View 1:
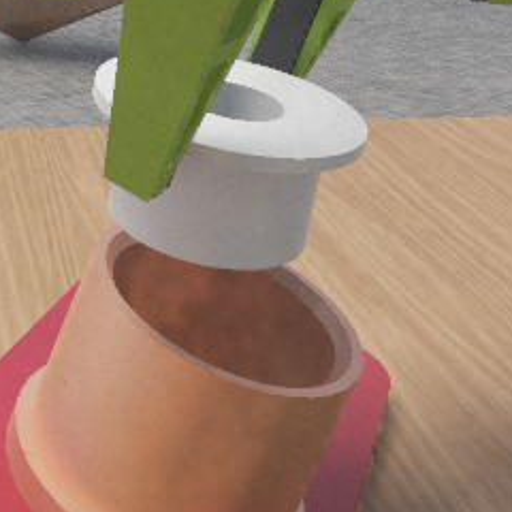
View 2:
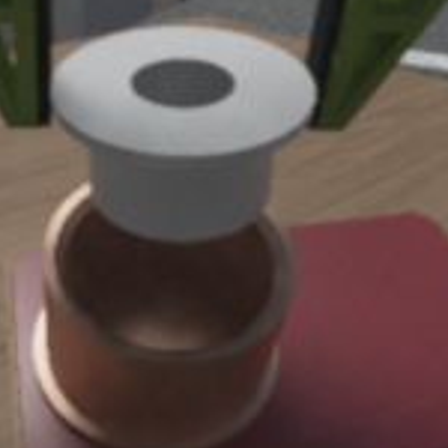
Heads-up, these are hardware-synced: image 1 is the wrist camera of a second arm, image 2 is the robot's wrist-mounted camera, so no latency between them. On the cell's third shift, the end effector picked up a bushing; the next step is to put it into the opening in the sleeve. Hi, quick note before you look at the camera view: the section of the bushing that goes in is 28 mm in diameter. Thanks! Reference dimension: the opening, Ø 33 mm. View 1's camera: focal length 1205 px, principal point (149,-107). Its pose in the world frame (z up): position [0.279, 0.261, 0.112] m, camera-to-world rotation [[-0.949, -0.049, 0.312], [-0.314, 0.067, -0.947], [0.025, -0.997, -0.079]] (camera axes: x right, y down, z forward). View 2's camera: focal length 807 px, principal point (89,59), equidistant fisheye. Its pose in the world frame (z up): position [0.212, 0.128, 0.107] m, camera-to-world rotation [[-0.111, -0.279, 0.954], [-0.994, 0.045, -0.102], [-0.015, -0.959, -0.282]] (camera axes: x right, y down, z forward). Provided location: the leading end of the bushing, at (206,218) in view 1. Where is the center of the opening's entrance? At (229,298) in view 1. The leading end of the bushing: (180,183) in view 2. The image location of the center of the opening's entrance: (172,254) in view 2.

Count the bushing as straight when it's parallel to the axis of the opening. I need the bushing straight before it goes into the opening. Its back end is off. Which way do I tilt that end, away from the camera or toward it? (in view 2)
Toward the camera.
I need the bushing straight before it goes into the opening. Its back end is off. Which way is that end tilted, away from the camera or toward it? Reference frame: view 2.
Away from the camera.
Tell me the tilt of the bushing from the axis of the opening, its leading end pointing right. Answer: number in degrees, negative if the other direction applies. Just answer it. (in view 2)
5
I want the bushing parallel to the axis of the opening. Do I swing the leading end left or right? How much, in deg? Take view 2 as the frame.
5° left
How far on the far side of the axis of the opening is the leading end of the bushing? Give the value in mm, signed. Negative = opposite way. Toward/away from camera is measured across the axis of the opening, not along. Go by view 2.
7.5
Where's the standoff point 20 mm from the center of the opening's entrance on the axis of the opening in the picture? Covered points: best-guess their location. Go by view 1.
(284,172)
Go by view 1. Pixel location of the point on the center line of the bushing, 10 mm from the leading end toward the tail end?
(220,152)
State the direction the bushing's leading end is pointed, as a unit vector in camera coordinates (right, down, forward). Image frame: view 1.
[-0.18, 0.97, 0.17]
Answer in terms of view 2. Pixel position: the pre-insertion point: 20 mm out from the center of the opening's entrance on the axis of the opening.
(186,161)
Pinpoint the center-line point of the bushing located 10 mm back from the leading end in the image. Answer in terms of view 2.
(181,127)
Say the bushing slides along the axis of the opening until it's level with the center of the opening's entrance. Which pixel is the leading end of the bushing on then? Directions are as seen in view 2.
(175,218)
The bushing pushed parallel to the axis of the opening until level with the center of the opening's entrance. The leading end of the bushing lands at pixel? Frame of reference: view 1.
(185,268)
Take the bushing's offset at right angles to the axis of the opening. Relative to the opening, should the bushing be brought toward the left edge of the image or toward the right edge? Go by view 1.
It should be brought toward the right edge.
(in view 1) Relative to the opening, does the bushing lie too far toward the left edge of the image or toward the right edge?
It lies too far toward the left edge.
